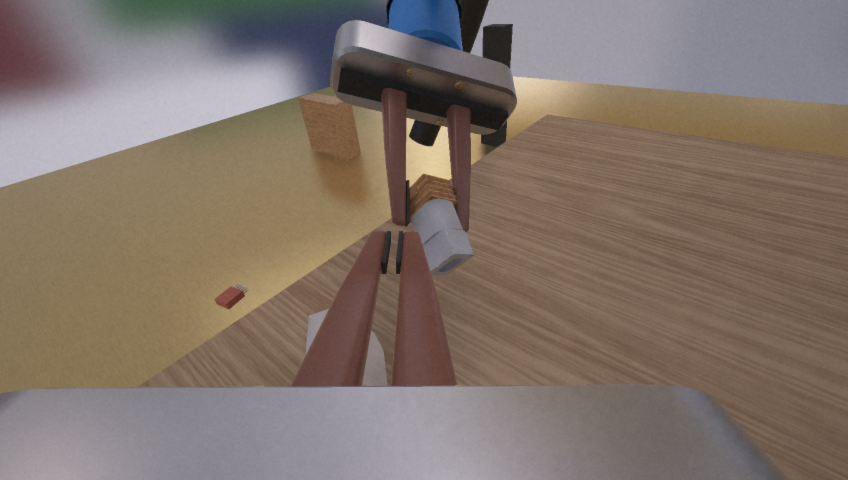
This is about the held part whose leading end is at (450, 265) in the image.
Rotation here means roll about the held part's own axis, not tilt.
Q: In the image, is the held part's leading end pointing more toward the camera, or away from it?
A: Toward
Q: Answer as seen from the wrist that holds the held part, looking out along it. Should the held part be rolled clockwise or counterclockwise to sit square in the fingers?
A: Clockwise
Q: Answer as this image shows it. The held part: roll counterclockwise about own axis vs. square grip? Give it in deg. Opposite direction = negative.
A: -19
